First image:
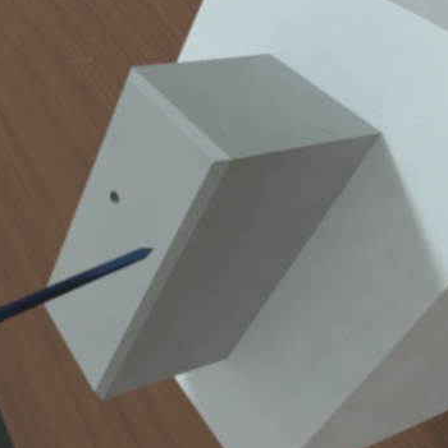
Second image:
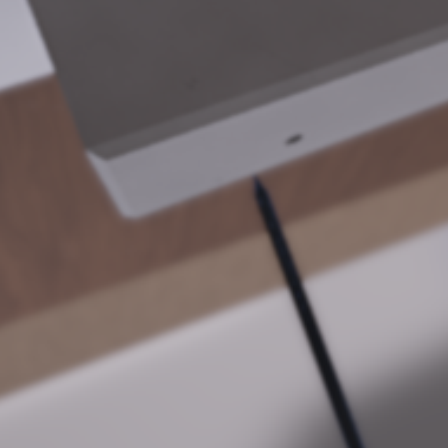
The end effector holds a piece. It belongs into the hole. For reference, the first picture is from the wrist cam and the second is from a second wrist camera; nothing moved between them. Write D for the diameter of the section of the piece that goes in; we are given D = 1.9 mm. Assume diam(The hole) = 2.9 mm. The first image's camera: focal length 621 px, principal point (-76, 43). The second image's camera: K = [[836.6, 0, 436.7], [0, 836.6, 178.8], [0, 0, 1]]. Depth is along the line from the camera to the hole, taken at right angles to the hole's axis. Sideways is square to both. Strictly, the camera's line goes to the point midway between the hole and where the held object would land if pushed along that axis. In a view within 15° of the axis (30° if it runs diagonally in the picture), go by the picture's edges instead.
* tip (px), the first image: (153, 248)
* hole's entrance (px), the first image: (114, 197)
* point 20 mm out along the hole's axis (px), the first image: (29, 213)
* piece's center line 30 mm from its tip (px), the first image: (17, 307)
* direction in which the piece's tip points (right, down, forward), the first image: [0.84, -0.10, 0.53]
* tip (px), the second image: (253, 174)
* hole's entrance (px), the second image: (294, 139)
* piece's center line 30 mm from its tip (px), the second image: (343, 414)
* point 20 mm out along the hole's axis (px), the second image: (350, 264)
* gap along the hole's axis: 9 mm
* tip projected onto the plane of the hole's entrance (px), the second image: (224, 107)
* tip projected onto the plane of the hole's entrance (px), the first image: (194, 238)

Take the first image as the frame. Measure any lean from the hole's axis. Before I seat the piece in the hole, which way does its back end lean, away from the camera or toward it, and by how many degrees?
Toward the camera, by 9.3 degrees.

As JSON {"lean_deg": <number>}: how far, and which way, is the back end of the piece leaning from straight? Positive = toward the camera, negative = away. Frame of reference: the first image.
{"lean_deg": 9.3}

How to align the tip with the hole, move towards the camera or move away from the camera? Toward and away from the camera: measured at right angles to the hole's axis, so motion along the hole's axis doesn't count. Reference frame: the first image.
away

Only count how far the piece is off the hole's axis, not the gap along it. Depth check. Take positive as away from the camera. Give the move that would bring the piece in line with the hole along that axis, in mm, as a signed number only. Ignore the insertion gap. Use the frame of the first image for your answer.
+19

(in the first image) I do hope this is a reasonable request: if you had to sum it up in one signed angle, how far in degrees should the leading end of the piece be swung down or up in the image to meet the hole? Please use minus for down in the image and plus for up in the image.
-6.0°

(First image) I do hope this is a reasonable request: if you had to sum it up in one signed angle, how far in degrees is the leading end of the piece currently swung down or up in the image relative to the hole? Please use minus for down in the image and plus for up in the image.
+6.0°

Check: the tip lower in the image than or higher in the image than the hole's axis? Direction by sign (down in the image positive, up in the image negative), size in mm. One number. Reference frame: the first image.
10

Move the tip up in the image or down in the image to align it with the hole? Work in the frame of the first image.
up
